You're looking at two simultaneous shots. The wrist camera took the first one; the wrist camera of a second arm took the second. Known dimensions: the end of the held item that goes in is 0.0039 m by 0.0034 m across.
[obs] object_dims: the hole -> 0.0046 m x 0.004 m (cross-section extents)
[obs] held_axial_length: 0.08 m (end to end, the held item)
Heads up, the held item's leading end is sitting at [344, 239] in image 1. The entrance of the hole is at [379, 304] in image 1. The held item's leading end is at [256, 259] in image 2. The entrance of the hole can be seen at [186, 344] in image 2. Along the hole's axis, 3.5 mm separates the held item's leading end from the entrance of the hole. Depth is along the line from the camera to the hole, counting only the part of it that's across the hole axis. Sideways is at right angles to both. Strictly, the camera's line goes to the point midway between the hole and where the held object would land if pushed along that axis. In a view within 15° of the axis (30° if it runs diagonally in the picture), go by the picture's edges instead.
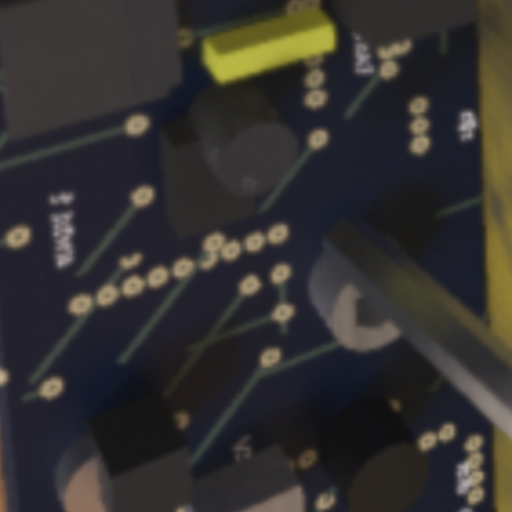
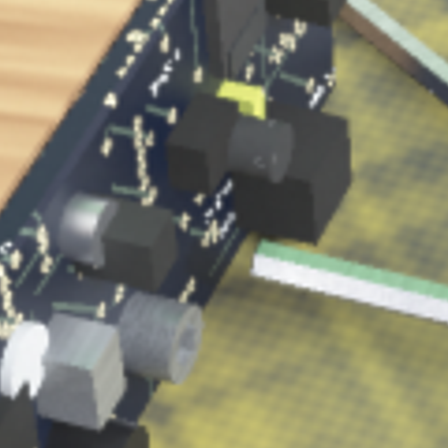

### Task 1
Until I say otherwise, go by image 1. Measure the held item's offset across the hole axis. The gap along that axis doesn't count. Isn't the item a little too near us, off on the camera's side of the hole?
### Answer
Yes
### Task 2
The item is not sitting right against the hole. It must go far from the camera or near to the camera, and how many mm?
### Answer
Far from the camera, by 10.2 mm.
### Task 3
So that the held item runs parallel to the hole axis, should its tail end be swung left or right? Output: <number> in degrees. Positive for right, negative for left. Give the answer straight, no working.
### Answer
-6
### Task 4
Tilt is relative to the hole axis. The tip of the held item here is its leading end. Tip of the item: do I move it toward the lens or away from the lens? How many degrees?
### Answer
Toward the lens, 2°
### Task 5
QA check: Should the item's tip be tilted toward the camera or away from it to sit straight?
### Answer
The tip should be tilted 2° toward the camera.
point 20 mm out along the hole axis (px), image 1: [476, 439]
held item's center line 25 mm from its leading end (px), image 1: [496, 378]
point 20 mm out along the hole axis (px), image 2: [383, 393]
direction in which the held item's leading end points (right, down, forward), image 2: [-0.96, -0.24, 0.15]
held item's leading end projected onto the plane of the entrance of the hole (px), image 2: [222, 251]
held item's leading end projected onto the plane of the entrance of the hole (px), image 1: [329, 218]
